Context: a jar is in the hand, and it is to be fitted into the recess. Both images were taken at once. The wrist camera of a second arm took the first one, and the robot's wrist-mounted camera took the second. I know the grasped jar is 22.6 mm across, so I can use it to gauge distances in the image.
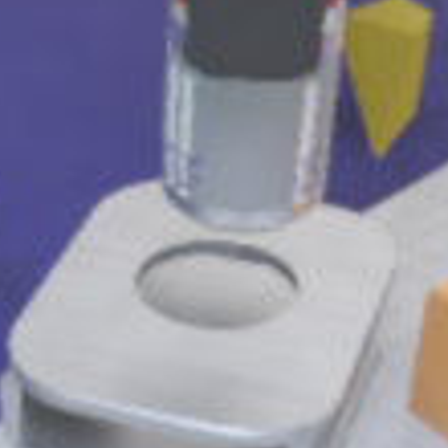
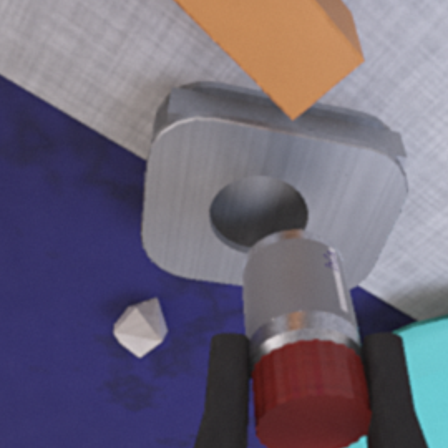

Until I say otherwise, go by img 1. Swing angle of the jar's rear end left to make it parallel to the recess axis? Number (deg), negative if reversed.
0

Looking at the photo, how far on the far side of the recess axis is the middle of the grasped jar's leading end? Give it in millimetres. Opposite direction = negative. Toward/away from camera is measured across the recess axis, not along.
-7.2

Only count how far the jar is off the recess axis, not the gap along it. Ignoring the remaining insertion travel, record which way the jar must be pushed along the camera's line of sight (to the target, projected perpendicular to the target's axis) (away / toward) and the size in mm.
Away, 7.2 mm

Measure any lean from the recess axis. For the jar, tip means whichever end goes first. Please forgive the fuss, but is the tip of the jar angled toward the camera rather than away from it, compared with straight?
No

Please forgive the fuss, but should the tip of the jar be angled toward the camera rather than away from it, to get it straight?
Yes

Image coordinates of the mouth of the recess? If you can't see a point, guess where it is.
[216, 283]

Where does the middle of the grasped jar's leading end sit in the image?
[241, 196]

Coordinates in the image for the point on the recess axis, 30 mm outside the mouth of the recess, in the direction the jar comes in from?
[230, 102]

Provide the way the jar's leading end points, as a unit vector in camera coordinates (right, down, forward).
[0.03, 0.72, 0.69]

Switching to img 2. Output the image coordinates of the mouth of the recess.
[258, 217]

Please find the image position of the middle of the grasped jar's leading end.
[291, 262]

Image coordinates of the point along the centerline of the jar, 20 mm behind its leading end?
[300, 329]

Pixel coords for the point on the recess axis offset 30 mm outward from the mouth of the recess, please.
[260, 305]

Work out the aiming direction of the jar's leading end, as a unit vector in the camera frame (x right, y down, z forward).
[-0.08, -0.76, 0.65]

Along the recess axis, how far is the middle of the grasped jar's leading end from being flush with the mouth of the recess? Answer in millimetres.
19.3 mm

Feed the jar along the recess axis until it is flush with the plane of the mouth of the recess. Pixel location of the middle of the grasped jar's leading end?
[287, 208]

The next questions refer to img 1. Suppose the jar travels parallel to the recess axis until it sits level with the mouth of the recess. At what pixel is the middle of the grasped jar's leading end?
[231, 310]

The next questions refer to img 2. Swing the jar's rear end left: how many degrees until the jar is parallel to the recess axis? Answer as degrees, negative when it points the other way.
+3

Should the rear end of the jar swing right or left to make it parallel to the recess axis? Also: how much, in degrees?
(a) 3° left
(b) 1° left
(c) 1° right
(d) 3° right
a
